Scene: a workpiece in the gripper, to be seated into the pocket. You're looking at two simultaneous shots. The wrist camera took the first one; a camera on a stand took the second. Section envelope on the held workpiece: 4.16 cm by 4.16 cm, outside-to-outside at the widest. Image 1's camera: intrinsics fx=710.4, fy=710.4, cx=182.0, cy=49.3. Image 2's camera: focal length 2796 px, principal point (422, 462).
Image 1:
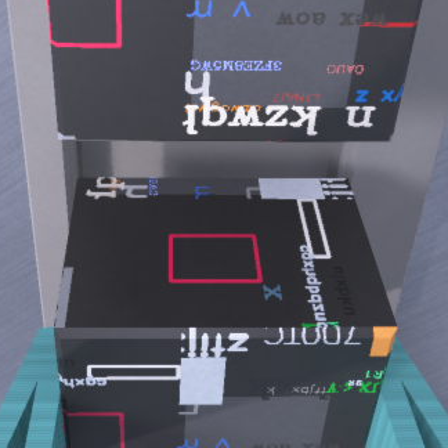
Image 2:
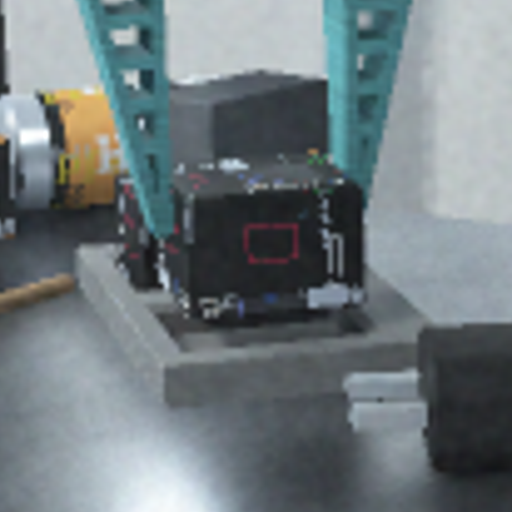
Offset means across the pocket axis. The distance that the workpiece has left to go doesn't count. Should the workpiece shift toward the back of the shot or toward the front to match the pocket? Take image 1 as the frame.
Toward the back

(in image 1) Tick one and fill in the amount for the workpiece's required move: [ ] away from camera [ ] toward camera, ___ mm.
Away from camera, 0.9 mm

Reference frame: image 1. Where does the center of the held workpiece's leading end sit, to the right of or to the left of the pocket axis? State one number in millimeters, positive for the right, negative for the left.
0.1
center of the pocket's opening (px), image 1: (205, 246)
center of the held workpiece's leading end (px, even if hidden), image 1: (207, 268)
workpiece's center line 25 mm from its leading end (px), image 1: (216, 408)
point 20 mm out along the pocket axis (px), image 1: (211, 344)
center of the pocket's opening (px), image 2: (262, 318)
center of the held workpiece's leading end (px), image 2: (260, 293)
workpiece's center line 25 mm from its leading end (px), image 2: (255, 190)
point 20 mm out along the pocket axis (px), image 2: (258, 236)
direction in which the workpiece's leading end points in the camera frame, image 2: [0.03, 0.95, 0.30]
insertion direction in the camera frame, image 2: [0.03, 0.95, 0.30]
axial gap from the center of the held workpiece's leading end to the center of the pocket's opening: 5.8 mm
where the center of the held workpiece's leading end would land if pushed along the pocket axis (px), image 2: (261, 317)
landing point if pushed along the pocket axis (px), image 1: (205, 243)
